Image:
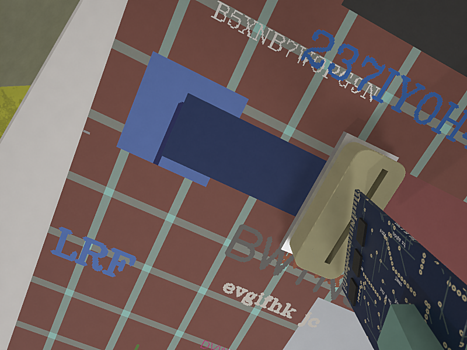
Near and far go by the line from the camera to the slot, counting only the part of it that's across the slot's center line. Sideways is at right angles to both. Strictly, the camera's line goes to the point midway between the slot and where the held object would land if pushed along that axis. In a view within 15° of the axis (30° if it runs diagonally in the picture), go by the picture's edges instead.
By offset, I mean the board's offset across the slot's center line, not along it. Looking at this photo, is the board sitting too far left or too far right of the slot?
It's sitting too far left.

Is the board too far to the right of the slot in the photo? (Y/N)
N

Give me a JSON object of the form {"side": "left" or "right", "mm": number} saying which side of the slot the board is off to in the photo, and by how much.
{"side": "left", "mm": 8}

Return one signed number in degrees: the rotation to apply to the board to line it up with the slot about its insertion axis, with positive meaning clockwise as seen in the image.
24

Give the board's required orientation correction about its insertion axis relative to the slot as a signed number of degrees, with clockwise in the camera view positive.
24°

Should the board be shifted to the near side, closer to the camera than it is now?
Yes

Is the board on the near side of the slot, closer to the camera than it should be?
No

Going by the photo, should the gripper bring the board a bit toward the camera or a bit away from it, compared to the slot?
A bit toward the camera, 5 mm.
